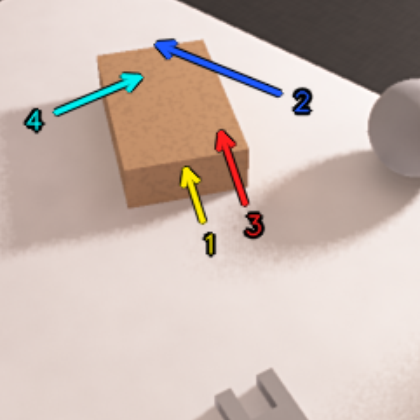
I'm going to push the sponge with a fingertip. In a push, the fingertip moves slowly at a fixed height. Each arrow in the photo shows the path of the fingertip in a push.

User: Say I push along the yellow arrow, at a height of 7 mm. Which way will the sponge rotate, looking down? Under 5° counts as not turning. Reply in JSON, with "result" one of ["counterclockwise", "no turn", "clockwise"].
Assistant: {"result": "no turn"}
